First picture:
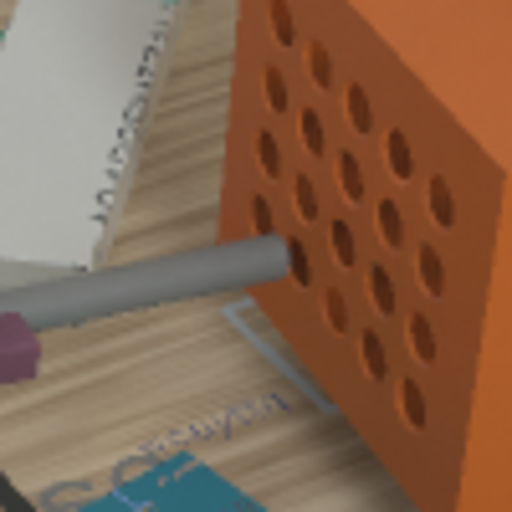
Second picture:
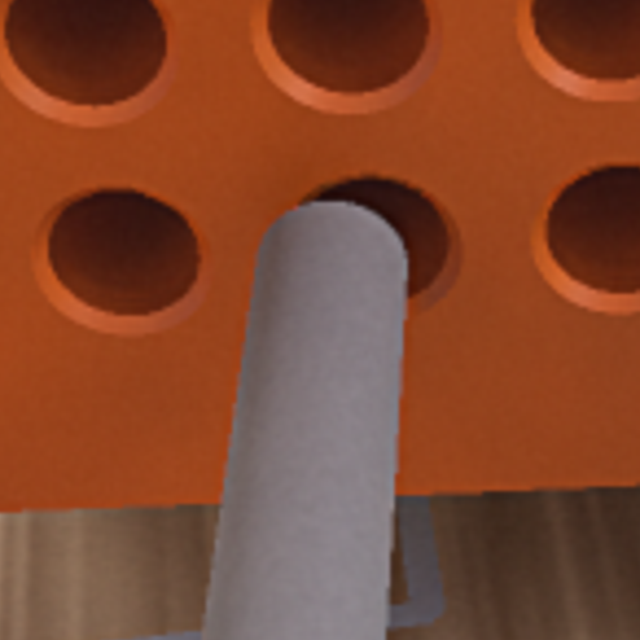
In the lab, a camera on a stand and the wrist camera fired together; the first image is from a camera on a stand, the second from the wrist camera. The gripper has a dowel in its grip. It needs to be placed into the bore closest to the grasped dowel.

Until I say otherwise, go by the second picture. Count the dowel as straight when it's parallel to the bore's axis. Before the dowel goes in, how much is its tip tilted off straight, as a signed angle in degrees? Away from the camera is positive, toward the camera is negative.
+2°
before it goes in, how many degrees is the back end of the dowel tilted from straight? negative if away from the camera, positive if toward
+2°
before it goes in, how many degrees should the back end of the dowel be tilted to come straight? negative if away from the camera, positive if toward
-2°
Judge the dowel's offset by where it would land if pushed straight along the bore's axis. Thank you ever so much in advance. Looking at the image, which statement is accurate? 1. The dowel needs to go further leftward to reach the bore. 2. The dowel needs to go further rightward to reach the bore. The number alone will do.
2
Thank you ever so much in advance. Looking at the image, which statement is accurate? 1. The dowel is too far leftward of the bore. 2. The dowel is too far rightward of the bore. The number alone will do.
1
